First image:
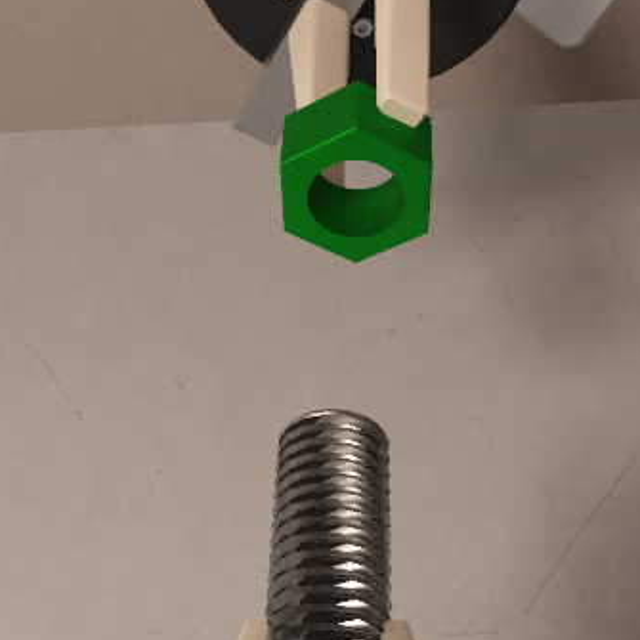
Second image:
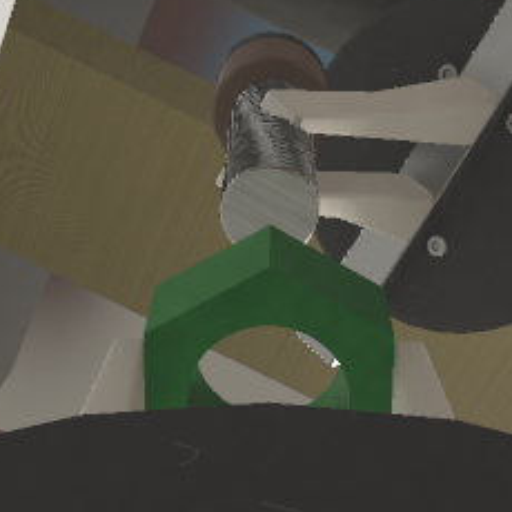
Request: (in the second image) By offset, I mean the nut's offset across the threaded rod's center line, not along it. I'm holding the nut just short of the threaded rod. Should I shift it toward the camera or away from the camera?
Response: I should shift it away from the camera.
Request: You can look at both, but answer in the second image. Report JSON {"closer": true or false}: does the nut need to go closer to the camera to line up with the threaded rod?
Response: {"closer": false}
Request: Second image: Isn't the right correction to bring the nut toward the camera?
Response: No
